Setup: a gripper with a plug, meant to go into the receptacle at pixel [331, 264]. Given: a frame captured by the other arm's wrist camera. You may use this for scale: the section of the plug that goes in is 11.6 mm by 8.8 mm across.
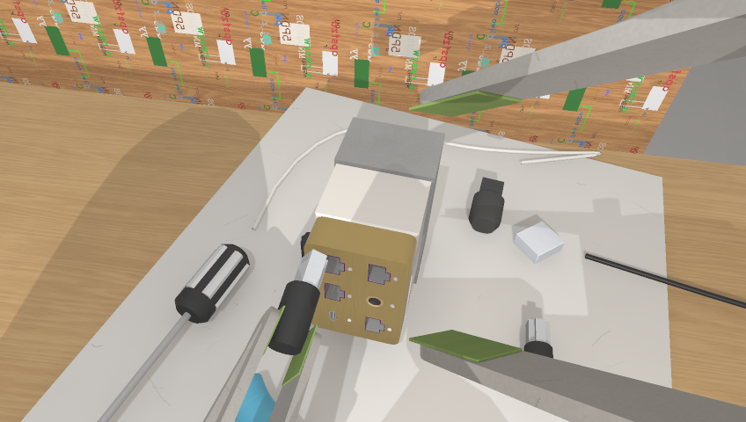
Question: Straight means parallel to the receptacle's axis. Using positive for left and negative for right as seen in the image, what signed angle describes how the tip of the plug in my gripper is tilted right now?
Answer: 3.1°

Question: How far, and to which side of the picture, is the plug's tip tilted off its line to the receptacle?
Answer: 3.1° to the left

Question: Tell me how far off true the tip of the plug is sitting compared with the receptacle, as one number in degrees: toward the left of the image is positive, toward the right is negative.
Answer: 3.1°

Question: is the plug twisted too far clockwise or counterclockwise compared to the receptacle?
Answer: clockwise

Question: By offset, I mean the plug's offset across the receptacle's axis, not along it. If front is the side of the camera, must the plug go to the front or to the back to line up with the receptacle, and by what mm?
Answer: To the back, 10 mm.

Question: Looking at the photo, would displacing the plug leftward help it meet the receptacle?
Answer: No

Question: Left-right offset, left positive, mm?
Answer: 8 mm

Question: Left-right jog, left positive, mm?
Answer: -8 mm

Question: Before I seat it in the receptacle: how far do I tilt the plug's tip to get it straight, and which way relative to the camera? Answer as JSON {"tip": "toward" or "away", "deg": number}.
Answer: {"tip": "away", "deg": 9.3}

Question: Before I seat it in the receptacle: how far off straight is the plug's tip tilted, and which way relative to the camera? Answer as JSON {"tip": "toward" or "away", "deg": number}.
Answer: {"tip": "toward", "deg": 9.3}

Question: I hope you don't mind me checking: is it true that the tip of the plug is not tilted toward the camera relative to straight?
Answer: No
